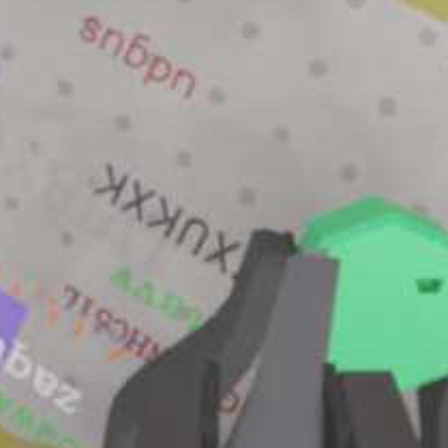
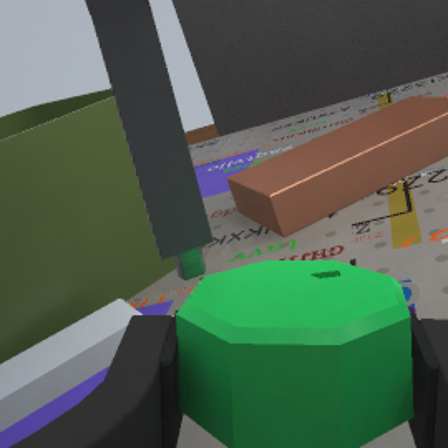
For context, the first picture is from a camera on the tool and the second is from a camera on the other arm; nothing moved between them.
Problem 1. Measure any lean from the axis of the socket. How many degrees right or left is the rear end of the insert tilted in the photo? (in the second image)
12° left.

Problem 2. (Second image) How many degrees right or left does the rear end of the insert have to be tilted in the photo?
12° right.

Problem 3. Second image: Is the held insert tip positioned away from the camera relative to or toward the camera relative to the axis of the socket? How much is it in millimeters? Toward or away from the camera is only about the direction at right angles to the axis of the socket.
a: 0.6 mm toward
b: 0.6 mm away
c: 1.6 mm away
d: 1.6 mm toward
b

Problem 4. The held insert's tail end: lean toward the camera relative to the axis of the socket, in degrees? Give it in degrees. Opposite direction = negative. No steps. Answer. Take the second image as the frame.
+8

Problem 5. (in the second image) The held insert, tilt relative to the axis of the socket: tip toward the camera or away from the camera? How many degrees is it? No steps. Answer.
away, 8°
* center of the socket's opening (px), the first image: [429, 286]
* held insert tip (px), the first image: [317, 253]
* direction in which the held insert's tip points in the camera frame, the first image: [0.21, -0.18, 0.96]
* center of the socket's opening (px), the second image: [327, 274]
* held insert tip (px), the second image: [193, 274]
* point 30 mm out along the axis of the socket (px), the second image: [321, 95]
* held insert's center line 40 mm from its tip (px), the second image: [129, 42]
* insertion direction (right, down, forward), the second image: [0.04, 1.00, 0.02]
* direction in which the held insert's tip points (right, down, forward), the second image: [0.23, 0.96, 0.16]
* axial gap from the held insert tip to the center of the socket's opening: 0.7 mm
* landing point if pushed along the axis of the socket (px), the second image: [193, 279]
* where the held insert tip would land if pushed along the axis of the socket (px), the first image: [316, 252]

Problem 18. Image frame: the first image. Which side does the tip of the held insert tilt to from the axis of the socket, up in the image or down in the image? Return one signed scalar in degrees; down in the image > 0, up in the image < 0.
-4
